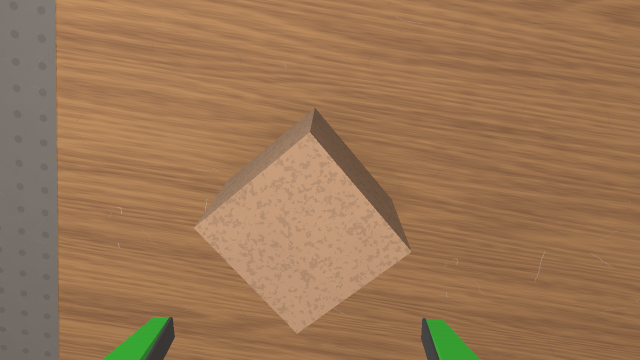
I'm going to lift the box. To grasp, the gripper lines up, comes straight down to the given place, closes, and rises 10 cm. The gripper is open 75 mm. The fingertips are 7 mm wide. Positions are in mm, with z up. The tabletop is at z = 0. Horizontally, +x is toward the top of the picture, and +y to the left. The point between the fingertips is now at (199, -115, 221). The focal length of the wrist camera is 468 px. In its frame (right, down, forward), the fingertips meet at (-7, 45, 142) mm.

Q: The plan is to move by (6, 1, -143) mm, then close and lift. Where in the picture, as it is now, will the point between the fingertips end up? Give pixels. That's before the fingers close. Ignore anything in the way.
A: (310, 175)

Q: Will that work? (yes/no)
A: no

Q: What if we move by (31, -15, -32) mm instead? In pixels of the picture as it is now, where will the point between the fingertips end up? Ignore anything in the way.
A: (344, 195)

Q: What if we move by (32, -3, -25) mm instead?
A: (309, 201)

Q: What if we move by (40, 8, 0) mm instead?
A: (267, 201)
